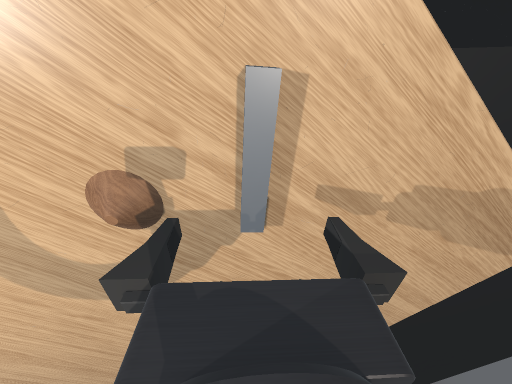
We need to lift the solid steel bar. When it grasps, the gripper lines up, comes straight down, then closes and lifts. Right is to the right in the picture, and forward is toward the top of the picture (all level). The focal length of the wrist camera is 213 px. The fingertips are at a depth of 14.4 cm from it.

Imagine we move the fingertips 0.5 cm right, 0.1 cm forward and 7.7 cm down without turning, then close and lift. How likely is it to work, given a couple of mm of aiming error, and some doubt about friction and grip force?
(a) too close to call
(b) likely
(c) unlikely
a

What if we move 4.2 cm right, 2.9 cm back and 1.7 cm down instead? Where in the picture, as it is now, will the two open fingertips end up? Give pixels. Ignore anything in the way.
[244, 237] and [361, 236]

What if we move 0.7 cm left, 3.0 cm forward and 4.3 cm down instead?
[176, 158] and [305, 159]
